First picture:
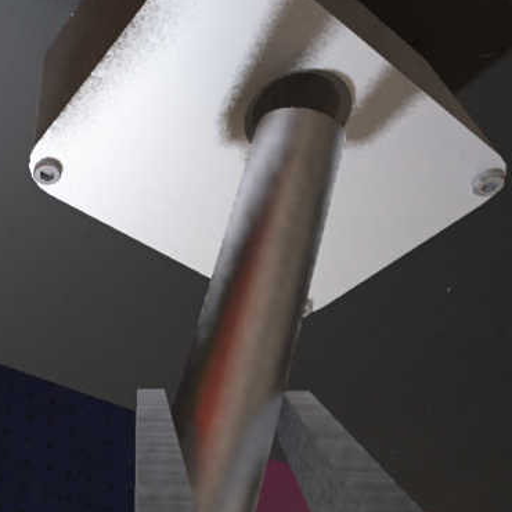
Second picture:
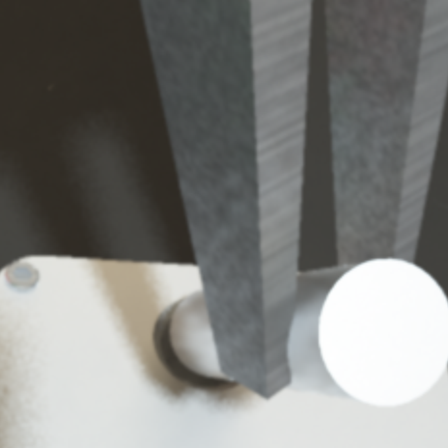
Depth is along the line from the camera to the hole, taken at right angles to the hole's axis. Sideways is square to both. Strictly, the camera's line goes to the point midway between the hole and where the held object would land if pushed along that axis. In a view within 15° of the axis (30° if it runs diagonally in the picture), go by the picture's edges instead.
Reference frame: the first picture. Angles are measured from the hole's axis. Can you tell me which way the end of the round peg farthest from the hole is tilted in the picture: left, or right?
Left
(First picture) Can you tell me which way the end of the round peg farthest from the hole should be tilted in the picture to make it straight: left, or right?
Right
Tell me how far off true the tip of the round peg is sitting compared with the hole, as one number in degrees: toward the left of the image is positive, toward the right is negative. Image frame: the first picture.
-29°
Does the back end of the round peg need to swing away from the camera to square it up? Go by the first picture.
No
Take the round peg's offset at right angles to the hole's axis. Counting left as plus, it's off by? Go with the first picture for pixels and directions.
0.8 mm
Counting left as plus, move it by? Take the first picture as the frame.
-0.8 mm
